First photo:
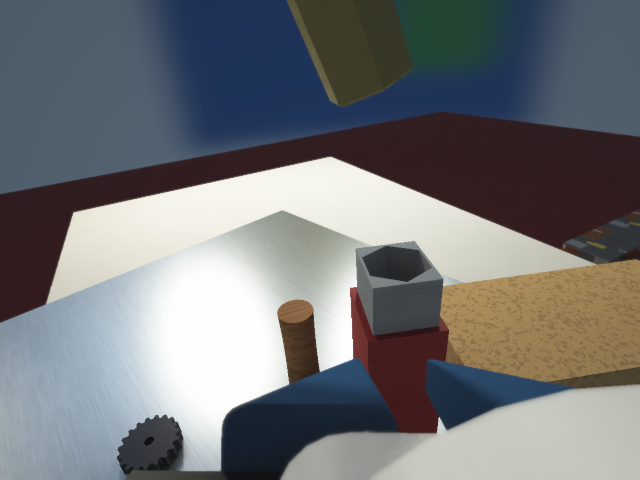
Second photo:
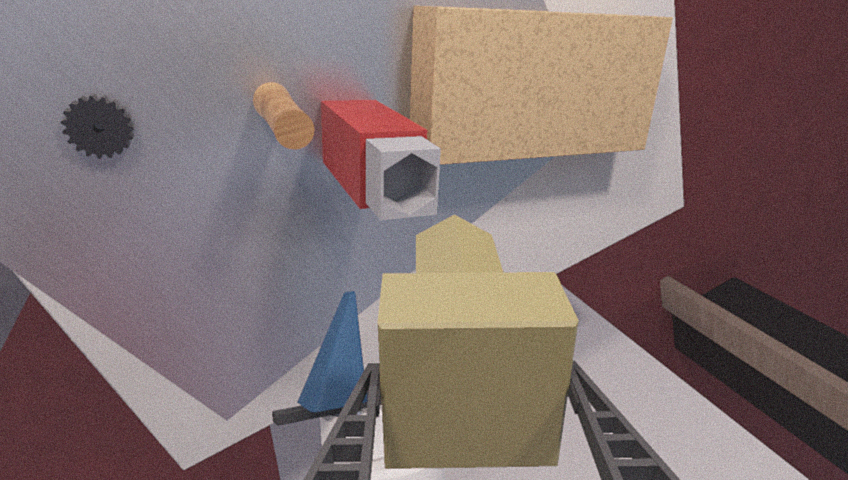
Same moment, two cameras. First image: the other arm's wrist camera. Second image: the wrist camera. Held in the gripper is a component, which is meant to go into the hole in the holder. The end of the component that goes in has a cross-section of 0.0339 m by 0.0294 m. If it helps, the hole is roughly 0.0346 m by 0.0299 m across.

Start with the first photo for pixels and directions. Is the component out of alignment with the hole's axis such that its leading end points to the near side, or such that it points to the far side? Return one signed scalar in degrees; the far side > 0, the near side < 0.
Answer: 7.3
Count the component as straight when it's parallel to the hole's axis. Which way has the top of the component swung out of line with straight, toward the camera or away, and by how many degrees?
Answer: Toward the camera, 7.3°
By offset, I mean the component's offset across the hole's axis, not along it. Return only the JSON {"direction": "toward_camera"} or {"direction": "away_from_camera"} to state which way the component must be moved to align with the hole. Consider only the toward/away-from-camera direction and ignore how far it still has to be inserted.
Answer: {"direction": "away_from_camera"}
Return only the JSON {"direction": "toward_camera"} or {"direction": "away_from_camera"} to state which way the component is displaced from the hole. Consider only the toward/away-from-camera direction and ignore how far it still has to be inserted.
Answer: {"direction": "toward_camera"}
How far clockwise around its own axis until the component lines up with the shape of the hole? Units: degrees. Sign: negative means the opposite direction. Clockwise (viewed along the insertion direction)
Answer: 3.1
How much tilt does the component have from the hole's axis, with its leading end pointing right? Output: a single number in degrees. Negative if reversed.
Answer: 19.8
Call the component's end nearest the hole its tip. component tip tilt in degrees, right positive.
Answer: 19.8
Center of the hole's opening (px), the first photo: [395, 262]
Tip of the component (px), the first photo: [370, 87]
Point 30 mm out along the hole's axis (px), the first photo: [397, 205]
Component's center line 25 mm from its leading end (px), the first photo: [344, 17]
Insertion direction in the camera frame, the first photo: [0.08, 0.88, 0.47]
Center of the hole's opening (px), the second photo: [410, 184]
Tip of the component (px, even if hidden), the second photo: [453, 253]
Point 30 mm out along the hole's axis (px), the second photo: [432, 203]
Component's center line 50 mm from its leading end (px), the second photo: [463, 325]
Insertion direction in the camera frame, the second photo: [-0.37, -0.39, 0.84]
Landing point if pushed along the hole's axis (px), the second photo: [388, 189]
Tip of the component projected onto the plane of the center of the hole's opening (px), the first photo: [372, 267]
